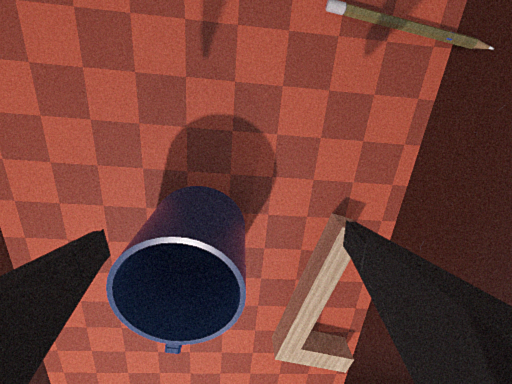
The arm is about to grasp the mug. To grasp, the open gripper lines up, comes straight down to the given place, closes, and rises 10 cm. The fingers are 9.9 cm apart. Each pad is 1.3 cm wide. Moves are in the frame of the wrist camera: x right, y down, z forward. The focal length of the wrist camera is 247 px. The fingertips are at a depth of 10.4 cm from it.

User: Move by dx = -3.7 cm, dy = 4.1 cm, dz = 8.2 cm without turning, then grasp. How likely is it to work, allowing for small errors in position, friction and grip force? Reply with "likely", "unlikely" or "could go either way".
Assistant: likely
